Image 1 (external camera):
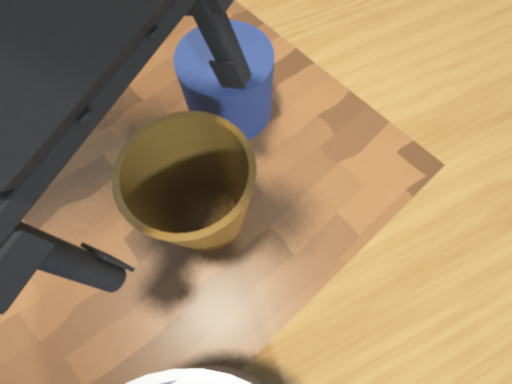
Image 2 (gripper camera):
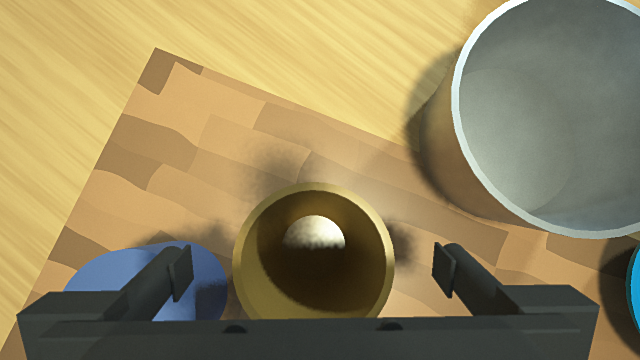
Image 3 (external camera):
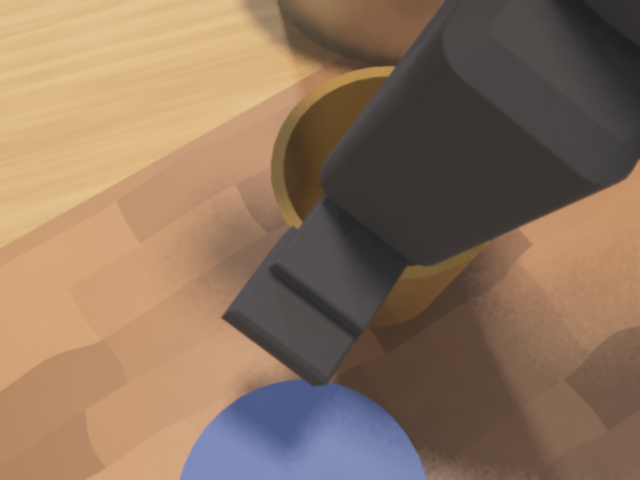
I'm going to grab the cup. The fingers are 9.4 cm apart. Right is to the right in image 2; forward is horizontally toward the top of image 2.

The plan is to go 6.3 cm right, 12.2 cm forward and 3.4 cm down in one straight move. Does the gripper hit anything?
Yes
